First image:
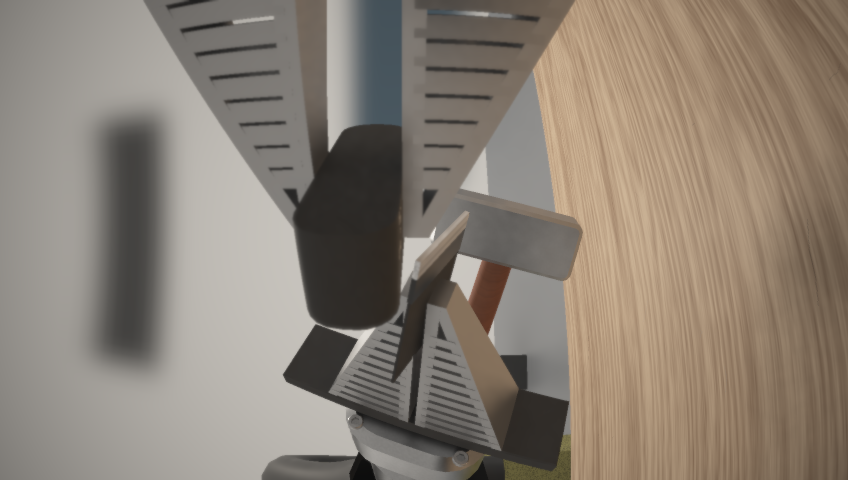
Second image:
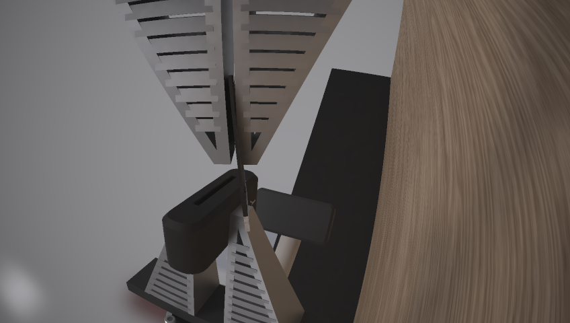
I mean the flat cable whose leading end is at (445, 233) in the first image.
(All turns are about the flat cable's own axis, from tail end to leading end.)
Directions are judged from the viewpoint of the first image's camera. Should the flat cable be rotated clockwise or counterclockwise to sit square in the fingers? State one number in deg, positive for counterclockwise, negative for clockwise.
+7
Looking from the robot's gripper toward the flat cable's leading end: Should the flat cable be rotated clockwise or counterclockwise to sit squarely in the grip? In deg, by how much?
7° clockwise
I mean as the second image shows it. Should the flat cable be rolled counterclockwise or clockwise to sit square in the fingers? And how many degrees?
7° clockwise
